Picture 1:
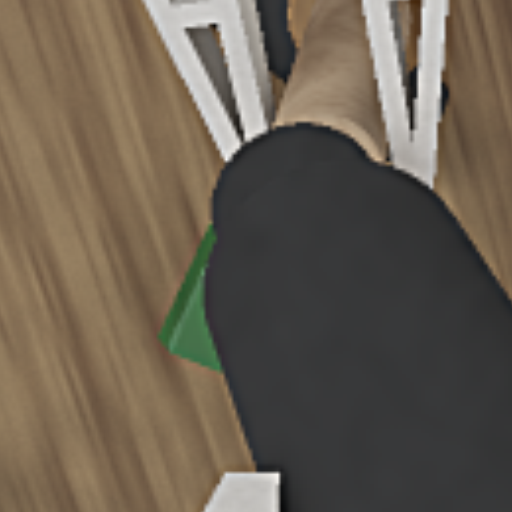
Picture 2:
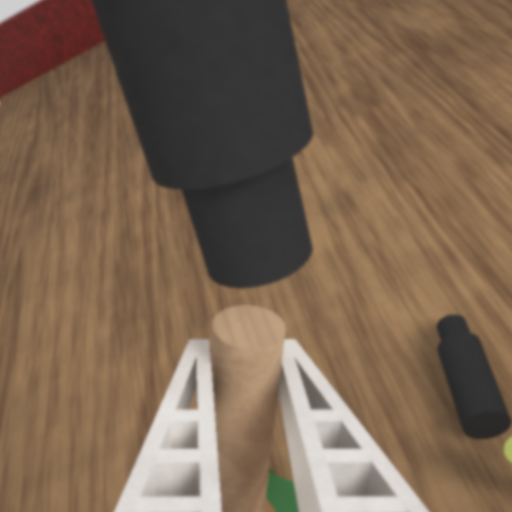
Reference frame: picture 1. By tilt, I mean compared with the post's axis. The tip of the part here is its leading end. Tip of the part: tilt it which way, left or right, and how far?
17° to the right

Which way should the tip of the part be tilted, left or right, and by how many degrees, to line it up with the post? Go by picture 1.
Right, 17 degrees

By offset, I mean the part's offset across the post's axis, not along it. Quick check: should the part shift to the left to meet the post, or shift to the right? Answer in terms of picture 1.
It should shift to the right.

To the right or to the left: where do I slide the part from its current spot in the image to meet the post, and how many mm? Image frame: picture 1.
To the right, 1.9 mm

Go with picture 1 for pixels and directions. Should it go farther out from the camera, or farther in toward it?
Farther out from the camera, 2.9 mm.

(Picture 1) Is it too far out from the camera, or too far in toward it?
Too far in toward the camera, 2.9 mm.
